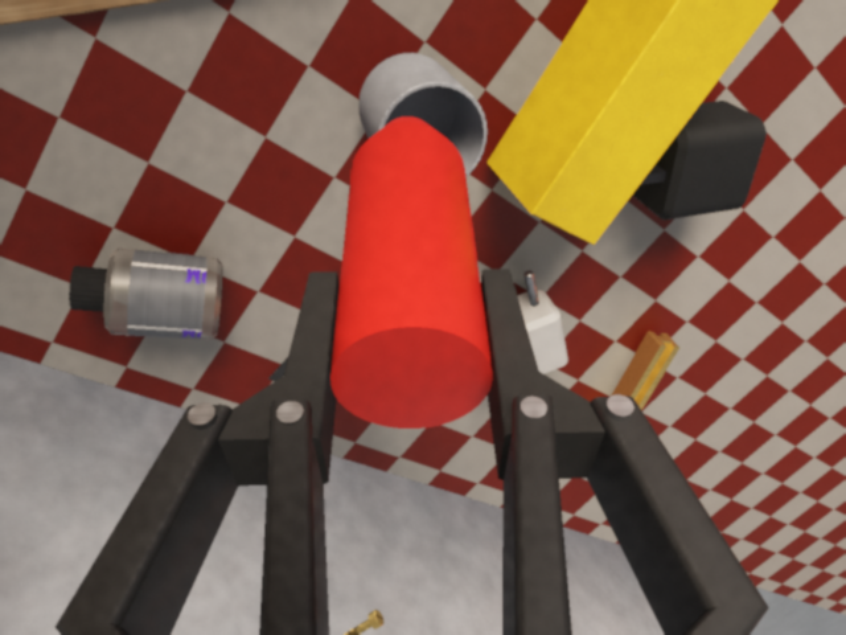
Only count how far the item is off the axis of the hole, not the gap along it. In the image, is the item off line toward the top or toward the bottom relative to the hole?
Toward the top
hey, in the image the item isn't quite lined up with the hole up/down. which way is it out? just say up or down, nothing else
up
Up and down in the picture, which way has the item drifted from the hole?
Up
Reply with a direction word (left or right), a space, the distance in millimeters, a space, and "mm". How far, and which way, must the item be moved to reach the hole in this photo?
right 12.7 mm
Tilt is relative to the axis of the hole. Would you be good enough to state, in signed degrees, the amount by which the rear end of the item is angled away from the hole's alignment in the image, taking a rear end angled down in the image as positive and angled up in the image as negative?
+9.3°
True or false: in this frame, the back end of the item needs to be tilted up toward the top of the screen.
True
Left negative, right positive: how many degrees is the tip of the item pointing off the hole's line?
12.5°
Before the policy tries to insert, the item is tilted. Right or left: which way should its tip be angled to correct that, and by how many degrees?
Left, 12.5 degrees
